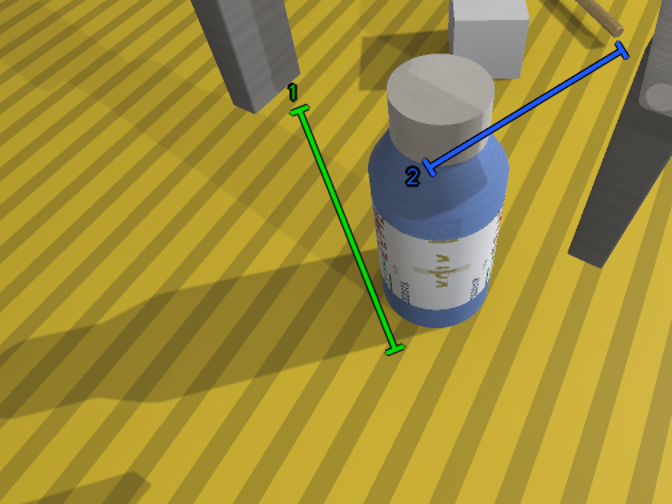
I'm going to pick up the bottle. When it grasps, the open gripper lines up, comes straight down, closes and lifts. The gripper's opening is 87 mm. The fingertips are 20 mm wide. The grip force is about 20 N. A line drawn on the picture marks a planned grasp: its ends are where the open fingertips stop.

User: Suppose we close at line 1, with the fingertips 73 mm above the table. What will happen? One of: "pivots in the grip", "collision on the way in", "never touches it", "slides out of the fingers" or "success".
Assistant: never touches it
